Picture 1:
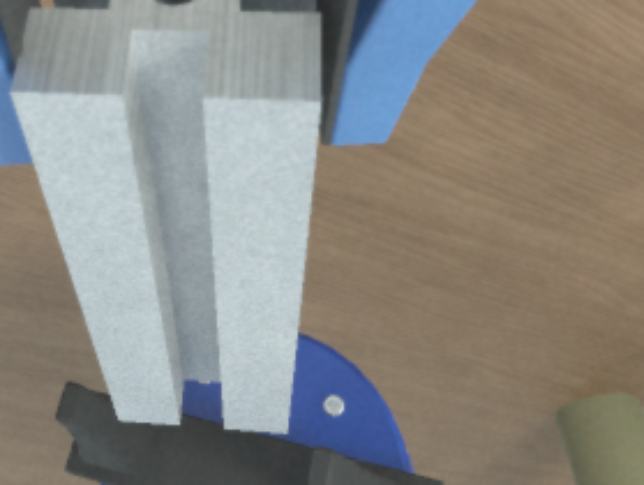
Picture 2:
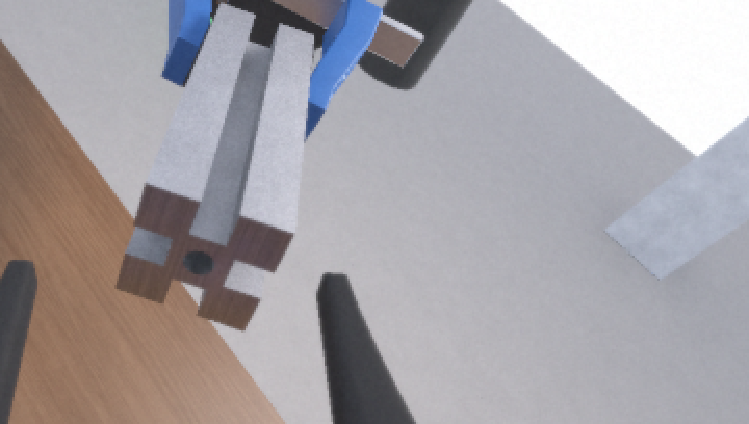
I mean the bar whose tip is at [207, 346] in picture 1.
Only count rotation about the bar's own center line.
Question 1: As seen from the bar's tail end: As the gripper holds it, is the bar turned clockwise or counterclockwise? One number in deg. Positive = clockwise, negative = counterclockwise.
7
